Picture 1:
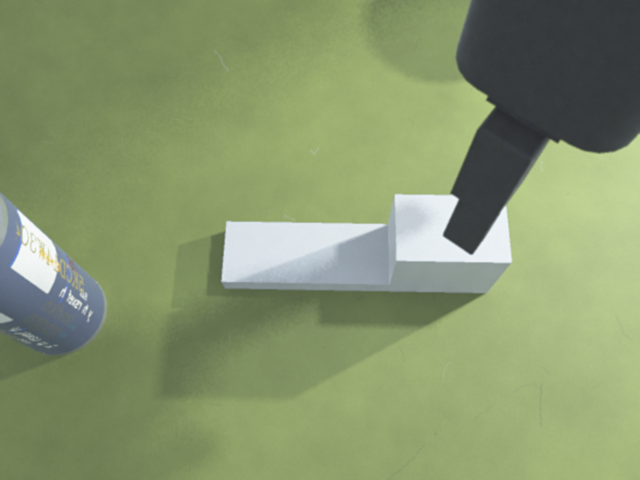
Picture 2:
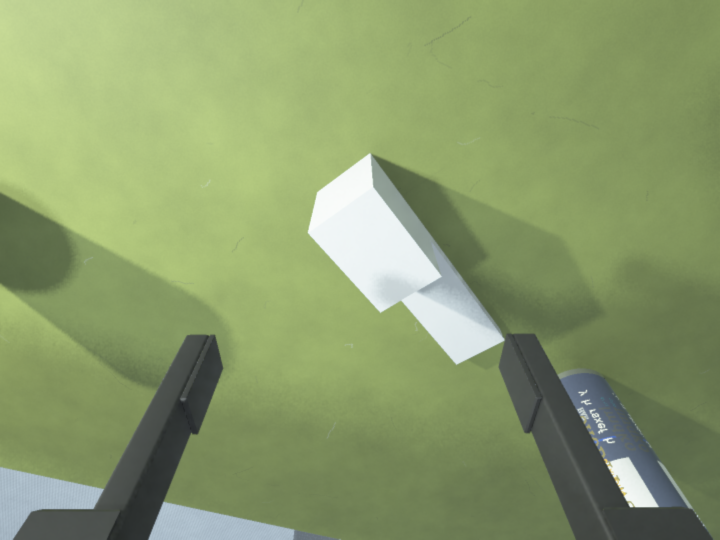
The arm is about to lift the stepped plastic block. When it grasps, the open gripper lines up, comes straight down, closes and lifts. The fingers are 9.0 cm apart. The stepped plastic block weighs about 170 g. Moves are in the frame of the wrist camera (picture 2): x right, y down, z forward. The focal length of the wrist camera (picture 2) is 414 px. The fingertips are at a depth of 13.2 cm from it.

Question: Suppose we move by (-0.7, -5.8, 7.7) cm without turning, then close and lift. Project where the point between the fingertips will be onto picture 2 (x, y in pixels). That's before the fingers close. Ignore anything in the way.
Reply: (346, 207)

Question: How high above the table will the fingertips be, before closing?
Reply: 4.2 cm

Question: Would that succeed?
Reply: No
